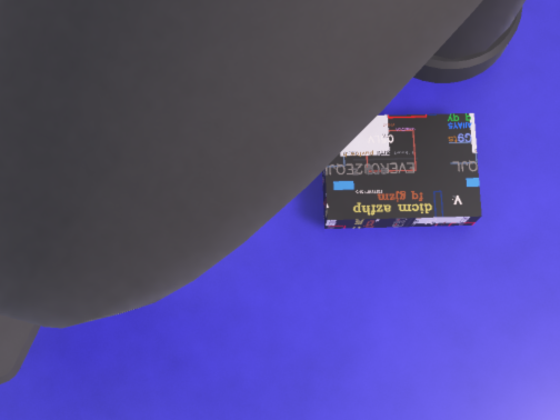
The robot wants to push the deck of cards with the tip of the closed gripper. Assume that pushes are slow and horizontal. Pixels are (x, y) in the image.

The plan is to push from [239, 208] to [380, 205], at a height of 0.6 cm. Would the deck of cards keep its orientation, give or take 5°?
No
